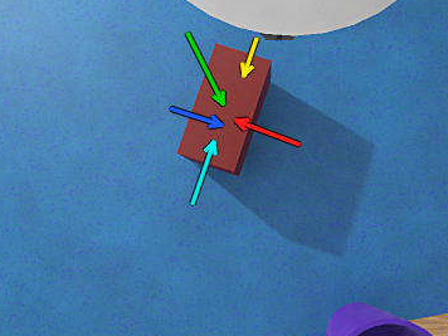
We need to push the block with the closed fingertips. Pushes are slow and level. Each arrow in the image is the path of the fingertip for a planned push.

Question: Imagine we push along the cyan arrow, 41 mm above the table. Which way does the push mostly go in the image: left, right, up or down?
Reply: up

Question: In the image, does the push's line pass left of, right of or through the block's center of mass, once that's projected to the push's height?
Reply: Through it

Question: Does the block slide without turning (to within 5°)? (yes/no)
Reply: yes
